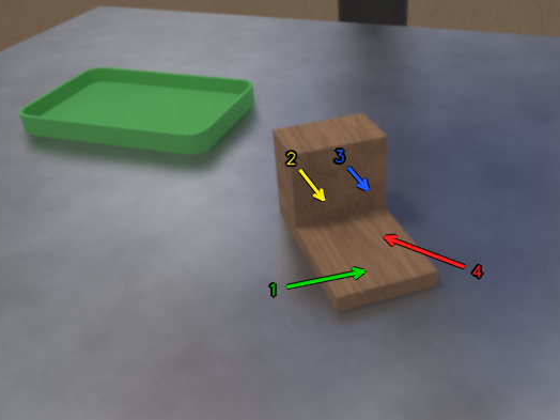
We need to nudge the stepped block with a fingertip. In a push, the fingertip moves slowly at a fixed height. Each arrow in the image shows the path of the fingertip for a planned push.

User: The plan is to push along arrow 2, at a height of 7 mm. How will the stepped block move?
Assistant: It slides along with almost no turn.

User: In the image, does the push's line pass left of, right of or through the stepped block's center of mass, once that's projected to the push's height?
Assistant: Through it

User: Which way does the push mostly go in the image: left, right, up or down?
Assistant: down

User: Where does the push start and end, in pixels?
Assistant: From [300, 170] to [323, 199]
